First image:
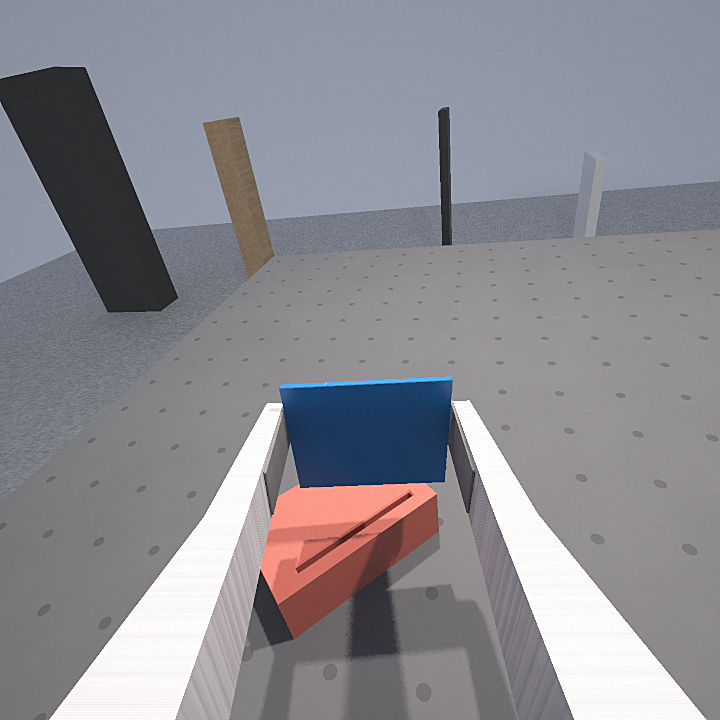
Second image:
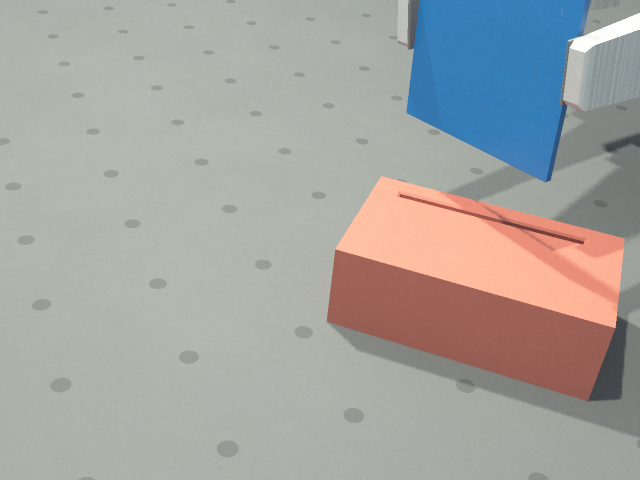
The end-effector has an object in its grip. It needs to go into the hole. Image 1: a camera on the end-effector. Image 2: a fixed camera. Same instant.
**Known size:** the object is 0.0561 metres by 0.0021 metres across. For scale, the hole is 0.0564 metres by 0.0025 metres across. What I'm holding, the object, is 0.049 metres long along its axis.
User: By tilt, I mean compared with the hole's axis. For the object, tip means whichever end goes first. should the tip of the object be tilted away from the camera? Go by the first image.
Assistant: no
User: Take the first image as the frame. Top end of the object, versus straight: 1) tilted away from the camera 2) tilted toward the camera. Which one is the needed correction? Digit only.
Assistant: 1
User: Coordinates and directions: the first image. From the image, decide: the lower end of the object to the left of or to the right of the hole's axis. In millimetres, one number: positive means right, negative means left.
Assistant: 9.4
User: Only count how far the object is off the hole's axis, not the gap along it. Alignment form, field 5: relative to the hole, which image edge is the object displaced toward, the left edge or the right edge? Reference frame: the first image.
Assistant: Right edge
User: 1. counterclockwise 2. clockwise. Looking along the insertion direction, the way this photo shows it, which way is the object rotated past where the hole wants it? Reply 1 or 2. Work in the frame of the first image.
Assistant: 2
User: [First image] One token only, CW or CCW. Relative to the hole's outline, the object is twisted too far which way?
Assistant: CW
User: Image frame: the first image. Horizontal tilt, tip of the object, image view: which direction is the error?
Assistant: Left
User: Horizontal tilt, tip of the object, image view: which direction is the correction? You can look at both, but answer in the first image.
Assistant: Right
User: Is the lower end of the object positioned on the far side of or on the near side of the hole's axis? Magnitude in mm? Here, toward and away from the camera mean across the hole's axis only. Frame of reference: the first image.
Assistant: far side, 2.8 mm
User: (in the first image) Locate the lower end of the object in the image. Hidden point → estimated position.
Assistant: (372, 483)
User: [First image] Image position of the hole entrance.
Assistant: (357, 528)
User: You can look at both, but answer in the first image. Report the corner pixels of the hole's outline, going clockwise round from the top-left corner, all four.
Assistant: (294, 567), (408, 491), (412, 494), (297, 572)
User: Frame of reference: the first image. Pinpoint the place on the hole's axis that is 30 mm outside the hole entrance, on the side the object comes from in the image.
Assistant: (346, 479)
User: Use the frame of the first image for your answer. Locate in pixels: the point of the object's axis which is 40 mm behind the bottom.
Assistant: (366, 404)
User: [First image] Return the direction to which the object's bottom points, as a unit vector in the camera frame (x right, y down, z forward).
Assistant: [0.06, 0.83, 0.56]
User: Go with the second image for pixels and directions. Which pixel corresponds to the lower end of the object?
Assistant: (472, 144)
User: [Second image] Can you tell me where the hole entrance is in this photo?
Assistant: (489, 217)
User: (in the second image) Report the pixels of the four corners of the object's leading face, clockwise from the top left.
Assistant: (406, 113), (411, 112), (549, 180), (544, 182)
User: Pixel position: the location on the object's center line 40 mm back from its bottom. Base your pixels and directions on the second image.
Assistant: (495, 6)
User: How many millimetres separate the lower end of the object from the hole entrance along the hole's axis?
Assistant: 21.6 mm
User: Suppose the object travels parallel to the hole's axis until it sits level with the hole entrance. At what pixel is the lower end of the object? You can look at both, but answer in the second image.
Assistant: (459, 206)
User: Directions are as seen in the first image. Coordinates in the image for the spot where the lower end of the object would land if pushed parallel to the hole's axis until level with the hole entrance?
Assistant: (378, 518)
